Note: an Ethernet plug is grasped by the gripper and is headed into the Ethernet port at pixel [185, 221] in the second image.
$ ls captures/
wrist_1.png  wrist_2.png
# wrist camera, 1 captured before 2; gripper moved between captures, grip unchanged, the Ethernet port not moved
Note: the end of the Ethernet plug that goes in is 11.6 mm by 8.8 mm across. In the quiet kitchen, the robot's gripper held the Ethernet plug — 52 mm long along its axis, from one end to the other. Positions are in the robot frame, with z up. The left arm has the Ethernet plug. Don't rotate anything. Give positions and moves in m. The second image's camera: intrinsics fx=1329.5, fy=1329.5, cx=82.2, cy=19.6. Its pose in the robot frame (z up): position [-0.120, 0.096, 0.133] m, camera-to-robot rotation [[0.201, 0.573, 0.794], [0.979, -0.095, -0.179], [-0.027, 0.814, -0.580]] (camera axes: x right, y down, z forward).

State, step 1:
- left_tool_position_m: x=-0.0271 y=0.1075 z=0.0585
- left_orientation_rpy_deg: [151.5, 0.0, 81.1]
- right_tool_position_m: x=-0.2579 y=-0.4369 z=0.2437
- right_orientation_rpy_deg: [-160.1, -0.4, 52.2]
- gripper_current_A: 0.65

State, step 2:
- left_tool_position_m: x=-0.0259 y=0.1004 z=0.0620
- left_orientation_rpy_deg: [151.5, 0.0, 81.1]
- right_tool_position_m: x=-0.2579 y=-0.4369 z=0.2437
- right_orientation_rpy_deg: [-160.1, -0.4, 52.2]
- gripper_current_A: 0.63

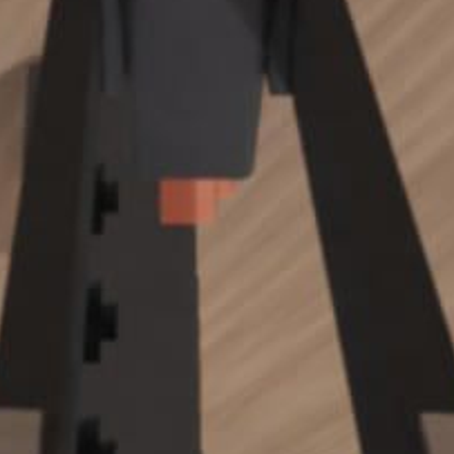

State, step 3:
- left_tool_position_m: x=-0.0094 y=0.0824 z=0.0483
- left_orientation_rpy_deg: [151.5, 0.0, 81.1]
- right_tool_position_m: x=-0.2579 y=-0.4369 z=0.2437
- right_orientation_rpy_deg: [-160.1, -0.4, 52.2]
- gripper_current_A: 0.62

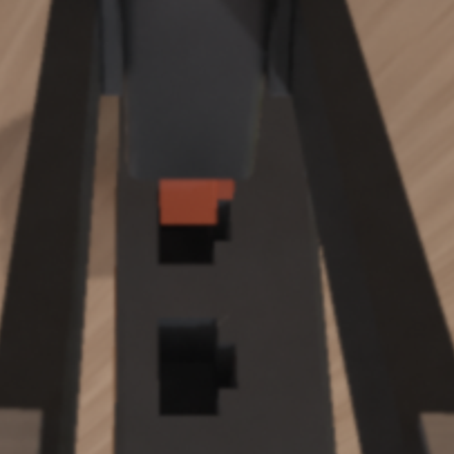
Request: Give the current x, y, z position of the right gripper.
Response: x=-0.2579 y=-0.4369 z=0.2437

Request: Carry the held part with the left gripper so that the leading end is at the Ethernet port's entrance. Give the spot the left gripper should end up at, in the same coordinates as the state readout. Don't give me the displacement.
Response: x=0.0004 y=0.0808 z=0.0486

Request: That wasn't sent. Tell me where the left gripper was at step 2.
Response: x=-0.0259 y=0.1004 z=0.0620
